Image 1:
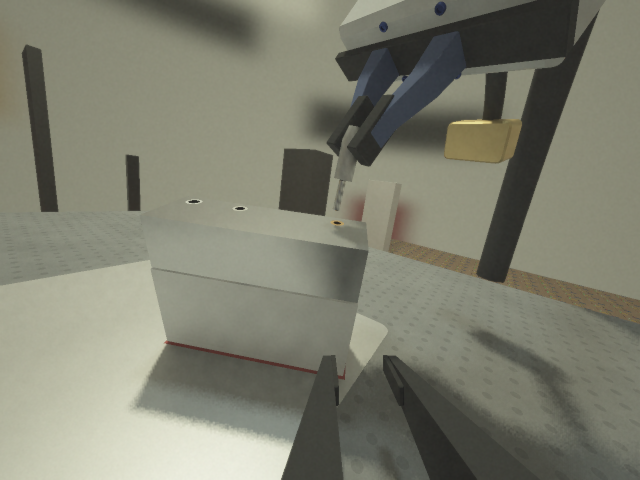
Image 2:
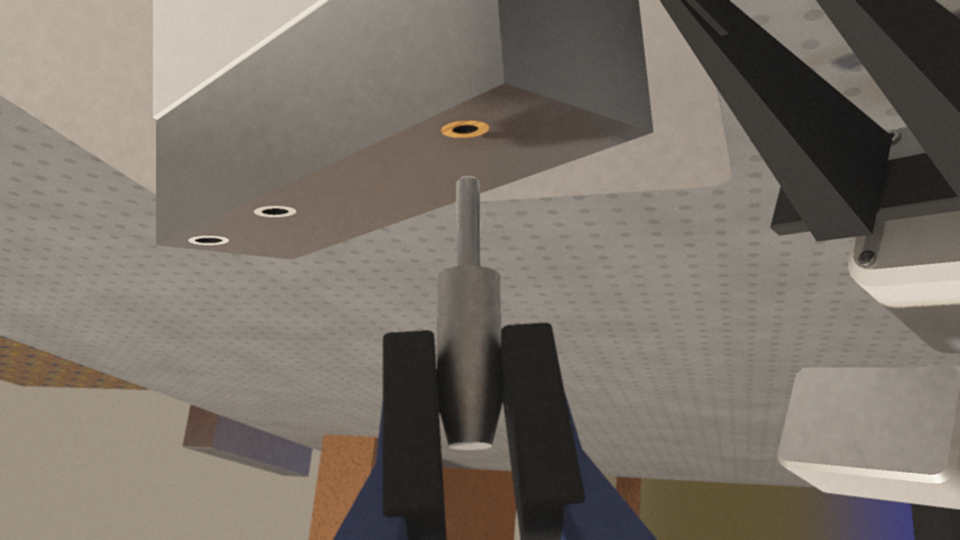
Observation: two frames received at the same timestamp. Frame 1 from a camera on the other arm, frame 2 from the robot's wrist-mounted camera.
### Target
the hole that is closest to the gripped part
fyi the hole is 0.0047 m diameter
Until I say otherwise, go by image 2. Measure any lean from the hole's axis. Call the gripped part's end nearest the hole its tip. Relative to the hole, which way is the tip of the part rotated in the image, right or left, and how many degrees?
Right, 3 degrees

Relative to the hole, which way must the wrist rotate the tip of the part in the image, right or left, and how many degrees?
Left, 3 degrees

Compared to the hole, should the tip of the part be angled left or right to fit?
Left.

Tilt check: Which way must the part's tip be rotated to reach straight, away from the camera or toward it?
The tip must be rotated 10° toward the camera.

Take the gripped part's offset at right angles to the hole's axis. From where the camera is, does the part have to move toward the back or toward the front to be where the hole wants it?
front
